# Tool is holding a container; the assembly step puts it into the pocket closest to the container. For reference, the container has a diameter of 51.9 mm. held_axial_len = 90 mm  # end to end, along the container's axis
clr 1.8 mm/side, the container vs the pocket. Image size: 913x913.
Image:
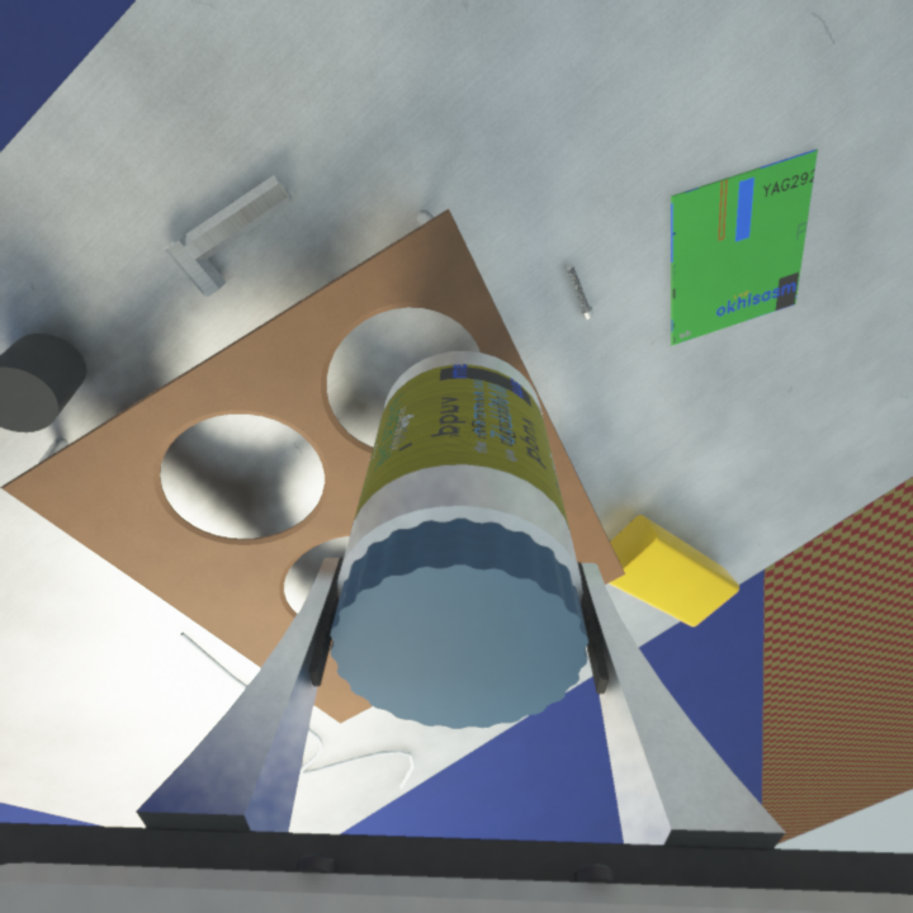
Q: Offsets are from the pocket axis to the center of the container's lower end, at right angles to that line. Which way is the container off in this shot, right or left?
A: It's off to the right.

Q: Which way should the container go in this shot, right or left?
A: It should go left.

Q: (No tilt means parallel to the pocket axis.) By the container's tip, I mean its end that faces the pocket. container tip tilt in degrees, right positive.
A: 13

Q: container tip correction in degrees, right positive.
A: -13

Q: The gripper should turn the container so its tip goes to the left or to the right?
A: So the tip goes to the left.

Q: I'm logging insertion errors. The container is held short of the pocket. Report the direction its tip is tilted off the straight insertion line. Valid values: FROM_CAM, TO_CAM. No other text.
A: FROM_CAM

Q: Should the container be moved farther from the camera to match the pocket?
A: No

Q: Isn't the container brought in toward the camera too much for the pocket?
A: No
